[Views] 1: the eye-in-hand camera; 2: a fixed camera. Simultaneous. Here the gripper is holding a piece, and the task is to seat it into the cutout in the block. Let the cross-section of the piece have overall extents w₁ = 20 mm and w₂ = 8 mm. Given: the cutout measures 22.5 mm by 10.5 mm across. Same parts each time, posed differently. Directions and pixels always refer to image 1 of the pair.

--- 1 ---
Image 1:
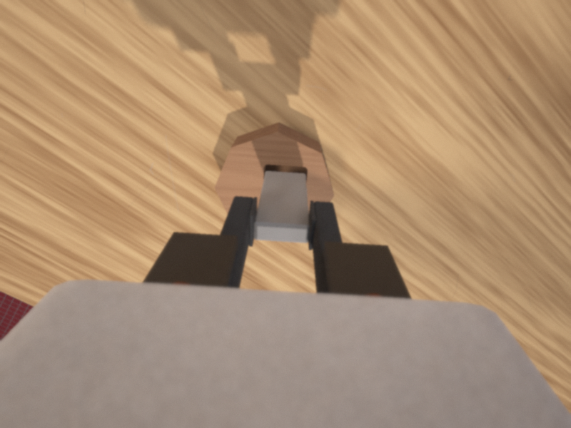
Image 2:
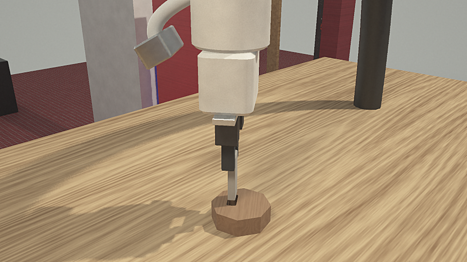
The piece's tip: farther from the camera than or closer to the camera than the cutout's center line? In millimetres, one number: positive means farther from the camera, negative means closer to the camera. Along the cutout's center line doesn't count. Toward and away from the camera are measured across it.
0.0
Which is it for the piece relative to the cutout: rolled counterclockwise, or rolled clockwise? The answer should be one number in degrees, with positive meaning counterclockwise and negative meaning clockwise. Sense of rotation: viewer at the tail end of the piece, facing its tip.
0
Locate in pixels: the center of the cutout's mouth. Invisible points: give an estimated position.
(285, 175)
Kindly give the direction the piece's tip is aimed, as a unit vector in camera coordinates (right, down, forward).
[0.02, -0.49, 0.87]
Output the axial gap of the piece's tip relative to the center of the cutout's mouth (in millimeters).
4.8 mm

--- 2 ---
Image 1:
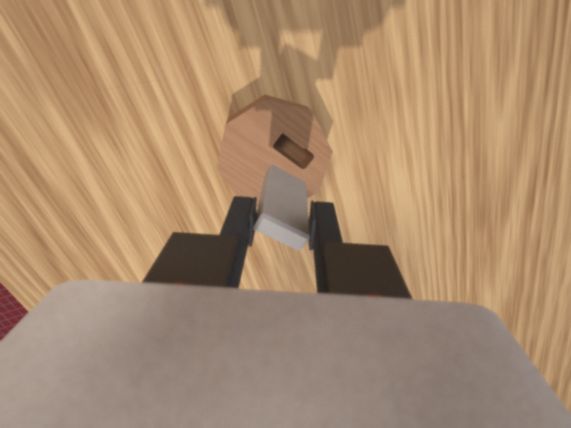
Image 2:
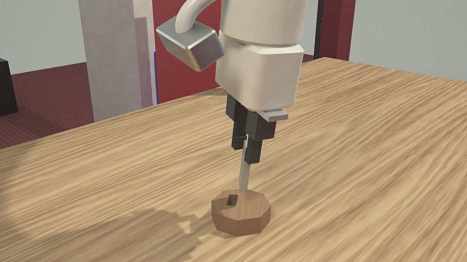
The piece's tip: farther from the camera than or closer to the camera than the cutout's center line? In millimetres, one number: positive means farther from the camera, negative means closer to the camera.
6.5
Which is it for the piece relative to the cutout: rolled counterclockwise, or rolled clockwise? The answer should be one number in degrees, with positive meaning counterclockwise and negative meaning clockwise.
9
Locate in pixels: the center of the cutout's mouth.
(293, 151)
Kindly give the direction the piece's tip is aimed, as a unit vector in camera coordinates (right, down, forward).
[0.02, -0.49, 0.87]
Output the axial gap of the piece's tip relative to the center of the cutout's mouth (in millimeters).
17.5 mm

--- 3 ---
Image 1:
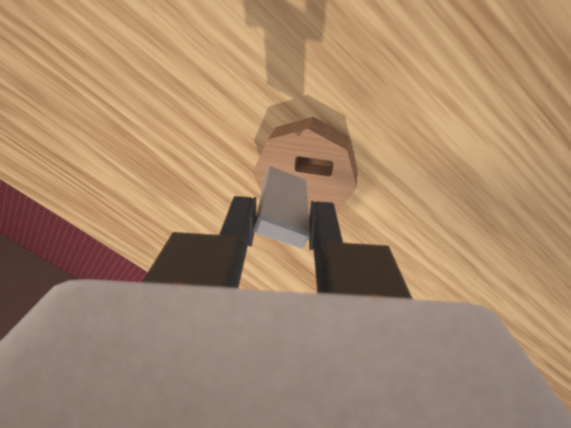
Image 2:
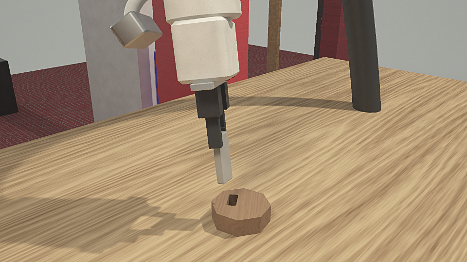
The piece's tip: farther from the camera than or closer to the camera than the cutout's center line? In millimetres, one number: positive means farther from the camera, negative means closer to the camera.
-3.5
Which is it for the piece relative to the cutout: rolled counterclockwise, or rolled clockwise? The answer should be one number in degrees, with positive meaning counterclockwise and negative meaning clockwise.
-19
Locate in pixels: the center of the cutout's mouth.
(313, 166)
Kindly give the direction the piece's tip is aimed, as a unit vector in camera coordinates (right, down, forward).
[0.02, -0.49, 0.87]
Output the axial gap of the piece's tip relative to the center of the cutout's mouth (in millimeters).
28.6 mm

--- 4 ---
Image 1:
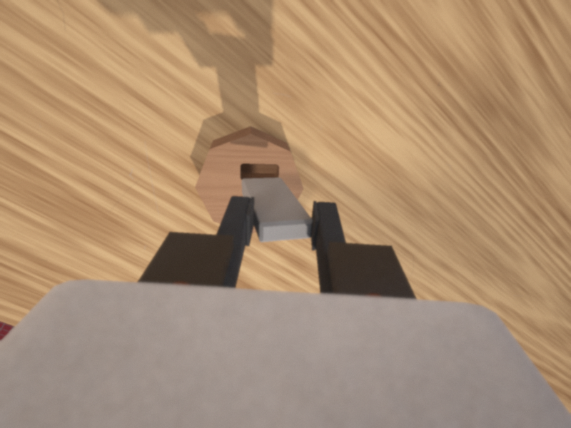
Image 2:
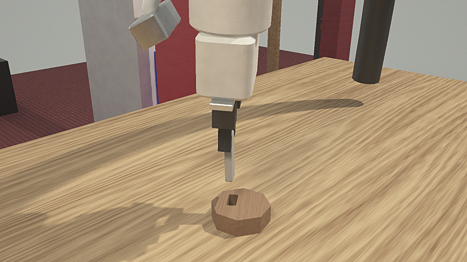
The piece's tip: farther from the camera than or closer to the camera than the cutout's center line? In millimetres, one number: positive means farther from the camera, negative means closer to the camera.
-2.6
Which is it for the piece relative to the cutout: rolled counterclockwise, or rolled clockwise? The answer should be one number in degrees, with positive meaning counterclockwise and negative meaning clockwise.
0
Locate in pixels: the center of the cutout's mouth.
(259, 172)
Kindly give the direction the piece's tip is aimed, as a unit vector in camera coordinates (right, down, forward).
[-0.26, -0.41, 0.87]
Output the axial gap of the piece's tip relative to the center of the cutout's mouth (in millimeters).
25.9 mm

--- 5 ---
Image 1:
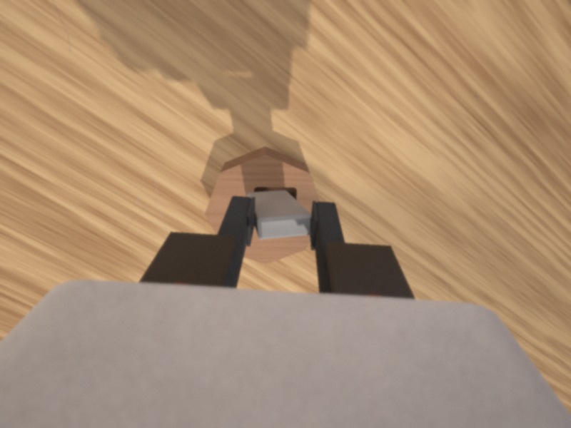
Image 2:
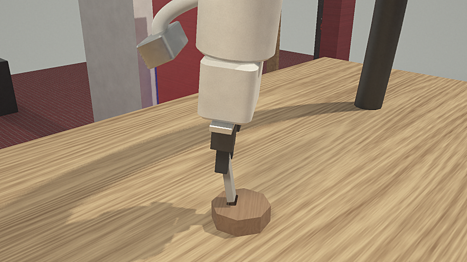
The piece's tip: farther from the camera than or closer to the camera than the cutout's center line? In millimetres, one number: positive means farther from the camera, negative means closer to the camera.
-0.4
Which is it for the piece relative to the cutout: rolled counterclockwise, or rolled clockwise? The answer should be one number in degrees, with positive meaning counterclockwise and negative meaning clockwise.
2
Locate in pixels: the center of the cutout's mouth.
(275, 196)
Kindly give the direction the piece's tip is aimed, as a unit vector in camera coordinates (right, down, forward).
[-0.19, -0.25, 0.95]
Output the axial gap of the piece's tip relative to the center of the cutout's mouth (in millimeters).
3.7 mm

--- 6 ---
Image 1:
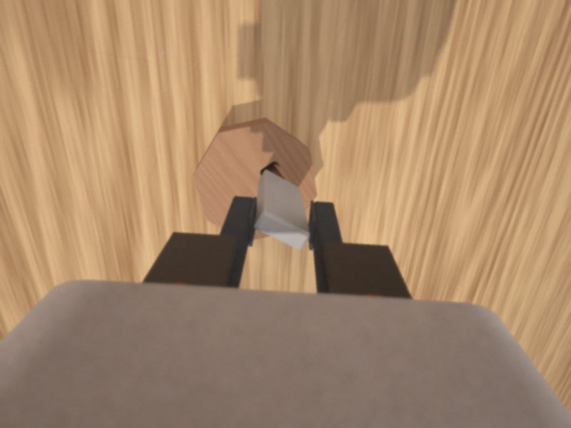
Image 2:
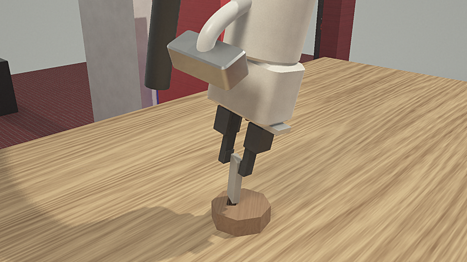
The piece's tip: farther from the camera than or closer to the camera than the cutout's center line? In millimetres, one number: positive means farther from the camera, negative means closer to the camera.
0.1
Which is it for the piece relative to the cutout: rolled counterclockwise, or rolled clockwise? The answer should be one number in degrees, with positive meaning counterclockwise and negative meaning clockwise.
26
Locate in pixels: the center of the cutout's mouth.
(279, 183)
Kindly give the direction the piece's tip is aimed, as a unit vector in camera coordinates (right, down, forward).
[-0.05, -0.42, 0.90]
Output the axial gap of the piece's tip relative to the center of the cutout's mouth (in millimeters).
1.3 mm
